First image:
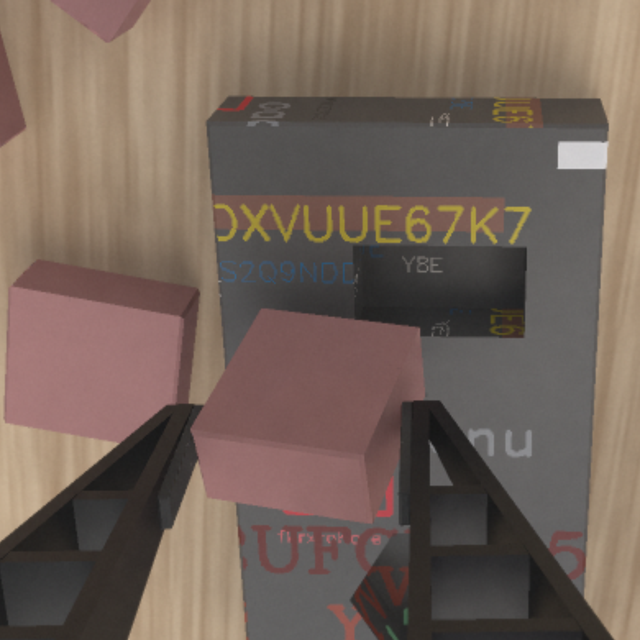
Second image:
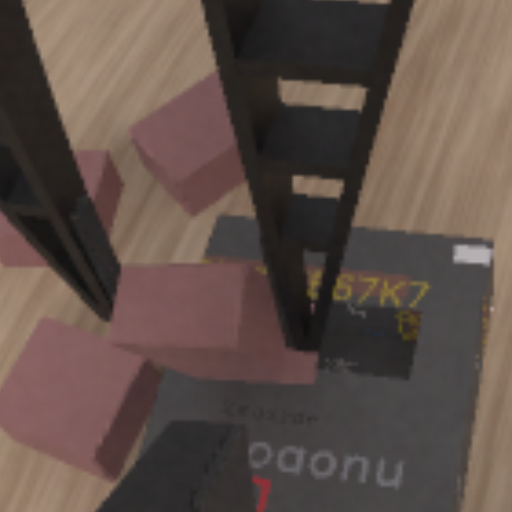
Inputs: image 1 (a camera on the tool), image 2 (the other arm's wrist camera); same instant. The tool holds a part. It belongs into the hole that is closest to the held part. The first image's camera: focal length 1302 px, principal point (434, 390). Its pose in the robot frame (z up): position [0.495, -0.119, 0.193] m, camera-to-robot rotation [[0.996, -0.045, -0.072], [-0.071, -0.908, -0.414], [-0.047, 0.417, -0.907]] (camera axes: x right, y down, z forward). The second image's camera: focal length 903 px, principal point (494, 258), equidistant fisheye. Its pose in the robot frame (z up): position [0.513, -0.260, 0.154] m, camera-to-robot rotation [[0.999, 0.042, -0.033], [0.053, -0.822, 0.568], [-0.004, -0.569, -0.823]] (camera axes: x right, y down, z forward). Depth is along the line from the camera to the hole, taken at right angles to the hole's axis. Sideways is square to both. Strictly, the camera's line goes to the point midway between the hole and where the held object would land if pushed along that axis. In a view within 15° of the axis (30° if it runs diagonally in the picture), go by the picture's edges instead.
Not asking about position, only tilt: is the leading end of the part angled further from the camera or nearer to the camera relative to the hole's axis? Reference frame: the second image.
further
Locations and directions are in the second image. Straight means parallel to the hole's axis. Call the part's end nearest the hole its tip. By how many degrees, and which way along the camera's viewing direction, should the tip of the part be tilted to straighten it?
8° toward the camera
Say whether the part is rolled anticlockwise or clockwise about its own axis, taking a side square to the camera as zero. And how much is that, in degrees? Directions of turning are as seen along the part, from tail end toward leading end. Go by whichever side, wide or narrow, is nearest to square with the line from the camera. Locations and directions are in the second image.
20 degrees anticlockwise
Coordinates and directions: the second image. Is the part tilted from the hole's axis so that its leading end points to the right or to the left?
right
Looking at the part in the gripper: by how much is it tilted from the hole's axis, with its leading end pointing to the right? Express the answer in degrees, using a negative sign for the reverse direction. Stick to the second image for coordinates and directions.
20
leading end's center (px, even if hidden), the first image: (345, 349)
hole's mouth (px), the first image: (439, 292)
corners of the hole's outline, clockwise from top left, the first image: (352, 244), (526, 246), (524, 338), (355, 335)
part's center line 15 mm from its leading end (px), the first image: (310, 419)
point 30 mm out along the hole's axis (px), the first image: (429, 377)
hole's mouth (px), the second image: (347, 337)
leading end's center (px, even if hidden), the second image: (259, 346)
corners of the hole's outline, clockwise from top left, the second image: (289, 296), (422, 310), (409, 380), (271, 363)
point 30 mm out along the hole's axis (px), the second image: (319, 236)
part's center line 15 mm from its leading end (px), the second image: (213, 324)
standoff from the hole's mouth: 6 mm
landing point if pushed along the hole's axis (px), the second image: (266, 362)
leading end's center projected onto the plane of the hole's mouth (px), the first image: (349, 334)
